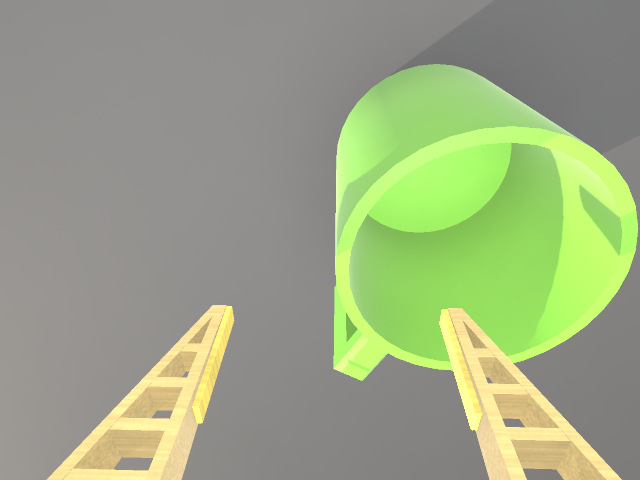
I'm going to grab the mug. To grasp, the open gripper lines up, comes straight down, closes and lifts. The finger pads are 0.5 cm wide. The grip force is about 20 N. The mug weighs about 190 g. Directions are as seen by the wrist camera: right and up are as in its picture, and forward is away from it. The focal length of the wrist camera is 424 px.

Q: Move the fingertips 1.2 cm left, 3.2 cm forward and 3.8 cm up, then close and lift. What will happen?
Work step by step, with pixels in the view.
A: Open fingertips: (217, 186) and (378, 187)
Their height above the table: 3.7 cm
Way in: clear.
The fingers overlap it by 4.4 cm from their tips.
Width at the pads: 0.3 cm
Once gripped, the pads press on it head-on.
Weight: about 190 g
Center of mass: (431, 206), 3.3 cm horizontally from the middle of where it's gripped
The pads can hold that.
Answer: It's held firmly, and lifts cleanly.

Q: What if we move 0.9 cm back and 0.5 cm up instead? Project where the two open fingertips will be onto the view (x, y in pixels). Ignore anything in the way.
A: (226, 298) and (450, 300)

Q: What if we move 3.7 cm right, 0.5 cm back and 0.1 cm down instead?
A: (370, 319) and (590, 322)

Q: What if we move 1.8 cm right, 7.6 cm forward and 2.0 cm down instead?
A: (307, 327) and (432, 329)

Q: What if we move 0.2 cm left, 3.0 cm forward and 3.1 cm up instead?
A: (245, 208) and (409, 209)
